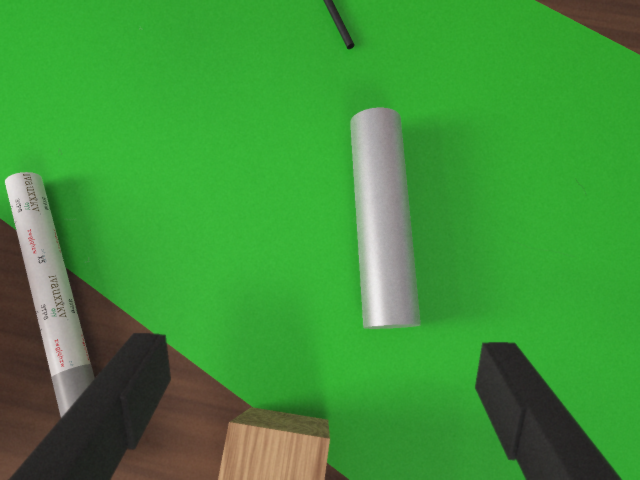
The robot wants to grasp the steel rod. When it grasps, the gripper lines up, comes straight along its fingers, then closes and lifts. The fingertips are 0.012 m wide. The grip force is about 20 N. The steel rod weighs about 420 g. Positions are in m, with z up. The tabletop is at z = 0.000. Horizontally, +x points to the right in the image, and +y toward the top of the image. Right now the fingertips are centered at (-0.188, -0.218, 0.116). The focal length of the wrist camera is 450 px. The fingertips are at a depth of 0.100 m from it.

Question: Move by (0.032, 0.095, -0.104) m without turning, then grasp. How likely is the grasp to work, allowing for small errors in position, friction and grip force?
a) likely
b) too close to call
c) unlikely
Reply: a

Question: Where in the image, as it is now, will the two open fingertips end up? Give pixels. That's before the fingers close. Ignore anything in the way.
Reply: (317, 161) and (455, 164)

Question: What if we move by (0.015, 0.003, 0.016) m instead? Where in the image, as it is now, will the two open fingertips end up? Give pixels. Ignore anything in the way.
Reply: (221, 339) and (584, 348)

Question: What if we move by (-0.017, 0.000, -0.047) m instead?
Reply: (165, 358) and (377, 363)
